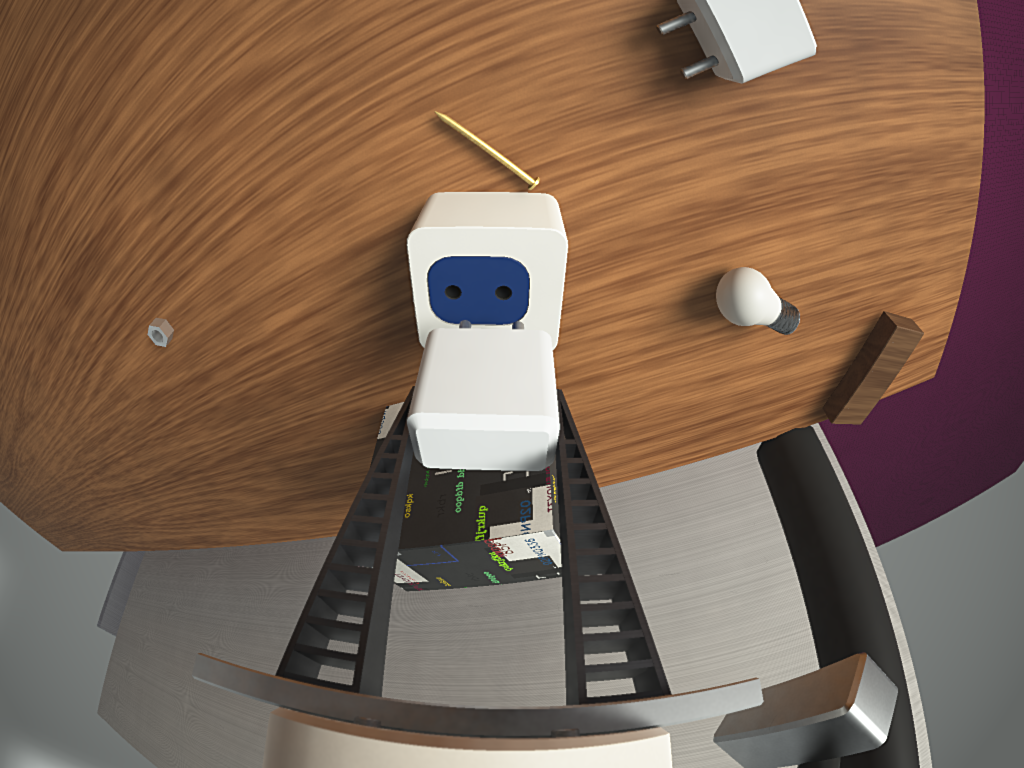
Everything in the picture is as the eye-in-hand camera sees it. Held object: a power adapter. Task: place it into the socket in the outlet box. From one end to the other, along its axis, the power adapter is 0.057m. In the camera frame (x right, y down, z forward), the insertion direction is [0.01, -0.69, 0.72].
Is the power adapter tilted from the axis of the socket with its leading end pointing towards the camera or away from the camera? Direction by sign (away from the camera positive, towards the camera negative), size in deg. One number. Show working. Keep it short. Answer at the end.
If it were straight, the power adapter would be seen about 36° from end-on
It's seen about 36° from end-on
Its back end leans 36 - 36 = 0°
So: 0

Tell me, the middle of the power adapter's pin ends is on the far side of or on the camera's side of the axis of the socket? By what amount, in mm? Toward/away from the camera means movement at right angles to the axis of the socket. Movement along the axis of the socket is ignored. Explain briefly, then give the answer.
Leading end at (491, 324), socket at (478, 292)
Gap along the axis ≈ 12.3 mm
Pushed straight in, it lands at (493, 305)
Its miss has a component of 11.7 px away from the camera
Scale that way ≈ 2.21 px/mm
Offset = 11.7 / 2.21 = 5.3 mm
So: Far side, 5.3 mm

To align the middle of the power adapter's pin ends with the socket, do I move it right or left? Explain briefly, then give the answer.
Leading end at (491, 324), socket at (478, 292)
Gap along the axis ≈ 12.3 mm
Pushed straight in, it lands at (493, 305)
Its miss has a component of 16.2 px right
Scale that way ≈ 2.64 px/mm
Offset = 16.2 / 2.64 = 6.1 mm
So: Left

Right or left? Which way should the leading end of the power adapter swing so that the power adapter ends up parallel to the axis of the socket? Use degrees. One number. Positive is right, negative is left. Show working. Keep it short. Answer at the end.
Leading end at (491, 324)
50 mm back along its center line: (484, 431)
If it were straight, that would be at (484, 431)
The difference has a component of 0.3 px left
At about 3.61 px/mm, that's 0.3 / 3.61 = 0.1 mm
Its back end leans asin(0.1 / 50) = 0° that way
So: 0
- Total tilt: 0°
